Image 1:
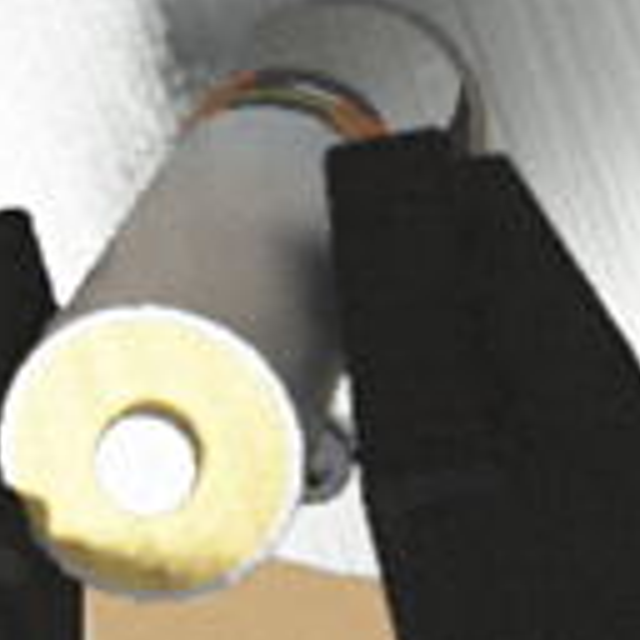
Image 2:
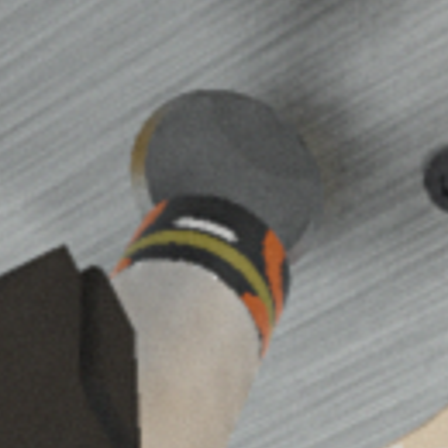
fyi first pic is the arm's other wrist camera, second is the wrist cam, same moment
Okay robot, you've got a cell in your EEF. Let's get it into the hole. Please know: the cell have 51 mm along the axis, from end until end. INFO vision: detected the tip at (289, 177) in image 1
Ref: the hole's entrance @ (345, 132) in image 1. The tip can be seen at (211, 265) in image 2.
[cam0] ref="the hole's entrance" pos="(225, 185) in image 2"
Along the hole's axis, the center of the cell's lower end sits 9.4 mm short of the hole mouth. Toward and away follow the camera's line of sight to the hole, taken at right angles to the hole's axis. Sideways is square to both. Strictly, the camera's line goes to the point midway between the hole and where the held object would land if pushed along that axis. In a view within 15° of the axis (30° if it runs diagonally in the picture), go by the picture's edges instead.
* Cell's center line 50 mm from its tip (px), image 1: (149, 457)
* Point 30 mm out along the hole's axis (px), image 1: (341, 251)
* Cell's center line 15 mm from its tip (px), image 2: (162, 365)
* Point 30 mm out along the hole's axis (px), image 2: (106, 343)
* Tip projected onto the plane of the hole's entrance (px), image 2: (243, 219)
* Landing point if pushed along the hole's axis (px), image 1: (293, 143)

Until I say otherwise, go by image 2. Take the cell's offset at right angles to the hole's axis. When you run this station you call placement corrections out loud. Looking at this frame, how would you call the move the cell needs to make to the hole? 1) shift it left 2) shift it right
1

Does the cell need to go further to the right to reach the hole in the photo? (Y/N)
N

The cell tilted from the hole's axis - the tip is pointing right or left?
Left

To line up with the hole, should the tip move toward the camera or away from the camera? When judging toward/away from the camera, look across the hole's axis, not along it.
Toward

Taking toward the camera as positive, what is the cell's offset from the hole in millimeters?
-1.6 mm

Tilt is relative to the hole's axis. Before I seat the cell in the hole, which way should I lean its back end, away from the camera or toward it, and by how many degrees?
Toward the camera, by 3 degrees.

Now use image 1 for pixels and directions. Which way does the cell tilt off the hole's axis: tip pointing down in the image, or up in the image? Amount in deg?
Up, 1°
